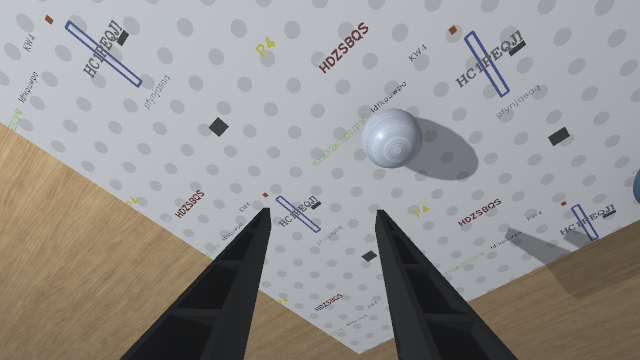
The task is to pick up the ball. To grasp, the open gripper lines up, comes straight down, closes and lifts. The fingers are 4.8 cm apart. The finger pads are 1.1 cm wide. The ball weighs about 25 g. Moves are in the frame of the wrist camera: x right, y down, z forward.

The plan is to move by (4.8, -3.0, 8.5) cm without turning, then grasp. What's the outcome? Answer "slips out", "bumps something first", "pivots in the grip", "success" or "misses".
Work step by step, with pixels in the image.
Open fingertips: (353, 162) and (416, 163)
Their height above the table: 2.3 cm
Way in: clear.
The fingers overlap it by 1.5 cm from their tips.
They meet a corner or a slope.
That's too steep for friction to hold.
Answer: slips out

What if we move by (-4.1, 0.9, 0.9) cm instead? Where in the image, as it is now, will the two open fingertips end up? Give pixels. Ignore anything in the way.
(191, 233) and (288, 234)

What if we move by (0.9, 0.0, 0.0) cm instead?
(289, 217) and (394, 219)

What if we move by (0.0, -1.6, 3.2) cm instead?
(280, 182) and (364, 183)

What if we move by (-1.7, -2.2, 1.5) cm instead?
(241, 169) and (335, 171)
